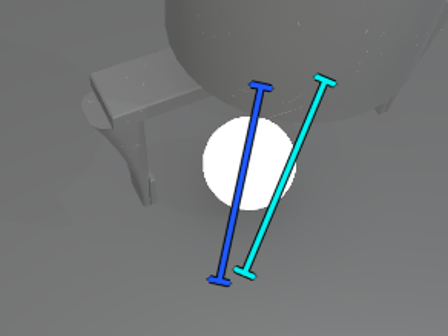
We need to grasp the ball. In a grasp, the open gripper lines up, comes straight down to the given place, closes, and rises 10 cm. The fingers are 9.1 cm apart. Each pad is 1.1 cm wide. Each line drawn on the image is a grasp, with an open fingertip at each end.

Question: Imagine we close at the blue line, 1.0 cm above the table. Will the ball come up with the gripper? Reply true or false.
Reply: true
